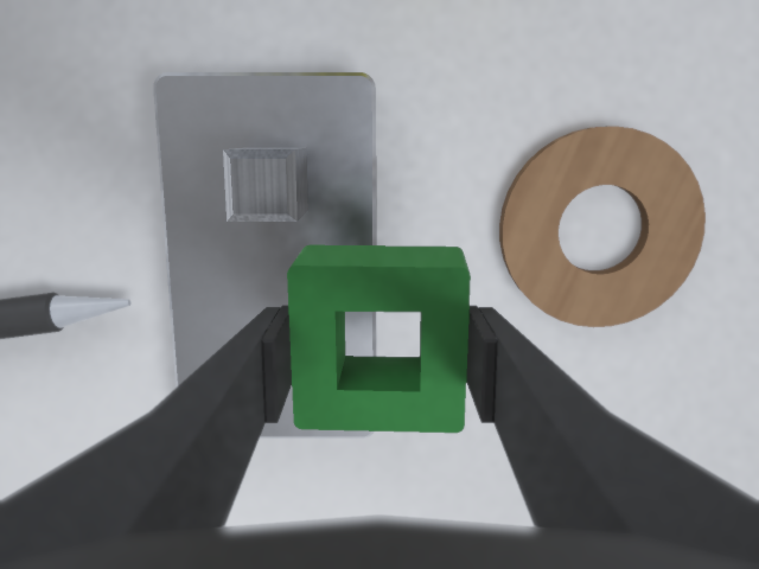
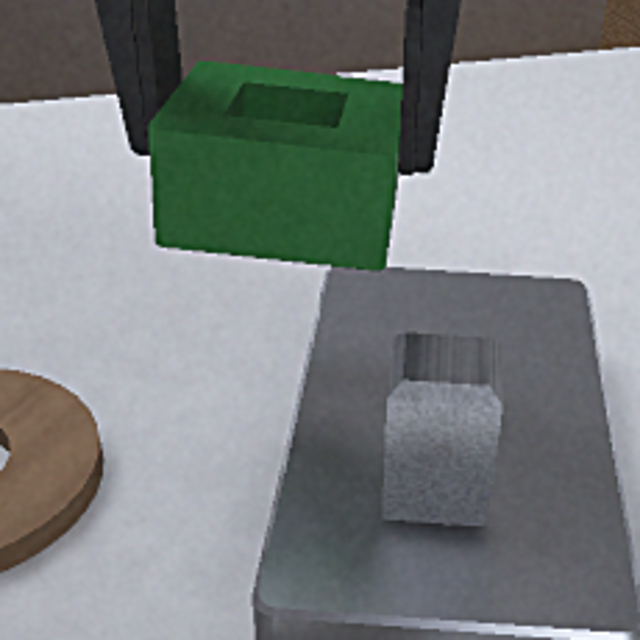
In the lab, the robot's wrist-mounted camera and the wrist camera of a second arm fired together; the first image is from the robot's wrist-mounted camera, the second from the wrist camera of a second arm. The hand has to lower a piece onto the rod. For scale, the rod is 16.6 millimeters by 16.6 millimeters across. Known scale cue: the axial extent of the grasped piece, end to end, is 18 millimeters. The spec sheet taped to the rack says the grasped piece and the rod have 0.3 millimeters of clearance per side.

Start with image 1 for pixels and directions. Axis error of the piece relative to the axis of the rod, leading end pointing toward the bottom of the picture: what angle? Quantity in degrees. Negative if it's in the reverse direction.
-4
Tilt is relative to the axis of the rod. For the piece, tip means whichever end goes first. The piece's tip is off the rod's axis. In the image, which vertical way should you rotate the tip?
Down
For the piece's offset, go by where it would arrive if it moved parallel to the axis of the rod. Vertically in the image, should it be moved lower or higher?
Higher
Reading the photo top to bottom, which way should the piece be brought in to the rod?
Toward the top
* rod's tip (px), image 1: (259, 186)
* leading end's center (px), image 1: (382, 321)
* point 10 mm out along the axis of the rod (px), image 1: (250, 190)
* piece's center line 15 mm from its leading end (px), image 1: (379, 346)
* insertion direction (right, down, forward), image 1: [0.00, -0.22, 0.97]
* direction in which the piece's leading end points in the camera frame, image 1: [0.05, -0.29, 0.96]
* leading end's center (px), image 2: (285, 214)
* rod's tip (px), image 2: (447, 358)
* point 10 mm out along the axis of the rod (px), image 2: (452, 299)
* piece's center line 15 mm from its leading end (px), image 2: (288, 124)
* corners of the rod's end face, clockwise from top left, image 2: (407, 332), (489, 338), (490, 386), (402, 380)
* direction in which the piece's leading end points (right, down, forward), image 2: [-0.09, 0.79, 0.60]
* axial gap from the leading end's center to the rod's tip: 6.3 mm
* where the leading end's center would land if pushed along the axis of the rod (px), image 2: (286, 248)
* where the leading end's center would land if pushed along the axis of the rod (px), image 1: (382, 314)
